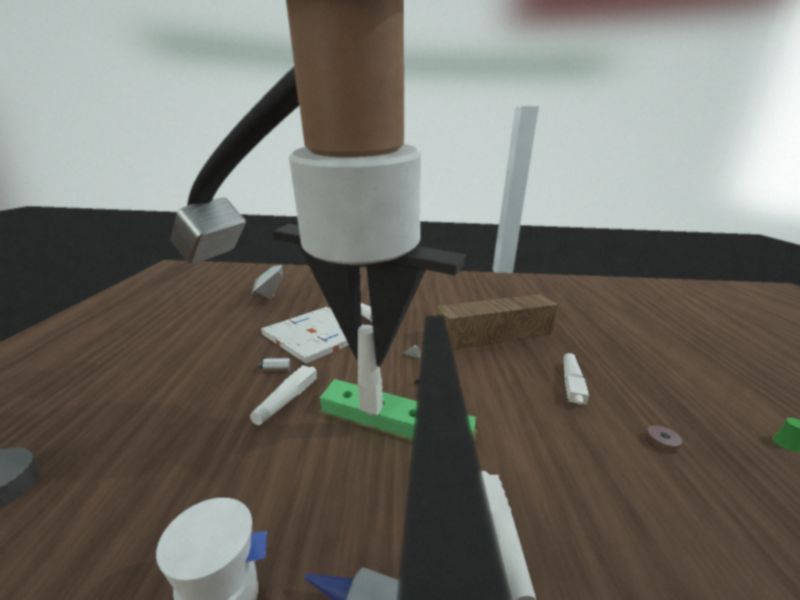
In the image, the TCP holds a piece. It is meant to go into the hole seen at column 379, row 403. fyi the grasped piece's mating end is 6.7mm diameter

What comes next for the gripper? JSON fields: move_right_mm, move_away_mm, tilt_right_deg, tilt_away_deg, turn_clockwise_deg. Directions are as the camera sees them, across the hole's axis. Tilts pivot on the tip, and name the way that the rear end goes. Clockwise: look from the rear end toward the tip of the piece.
{"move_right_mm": 6.1, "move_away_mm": 9.5, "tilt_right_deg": 0, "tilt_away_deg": 0, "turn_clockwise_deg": 0}
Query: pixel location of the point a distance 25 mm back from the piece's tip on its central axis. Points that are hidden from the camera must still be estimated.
(370, 387)
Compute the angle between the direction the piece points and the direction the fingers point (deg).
0
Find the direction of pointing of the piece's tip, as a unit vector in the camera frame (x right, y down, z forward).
[0.01, 0.87, 0.49]
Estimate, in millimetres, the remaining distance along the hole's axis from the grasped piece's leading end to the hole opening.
0.2 mm
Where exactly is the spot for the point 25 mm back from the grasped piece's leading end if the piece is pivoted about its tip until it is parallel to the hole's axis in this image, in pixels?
(370, 387)
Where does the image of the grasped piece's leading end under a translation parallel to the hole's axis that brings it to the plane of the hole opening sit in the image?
(371, 413)
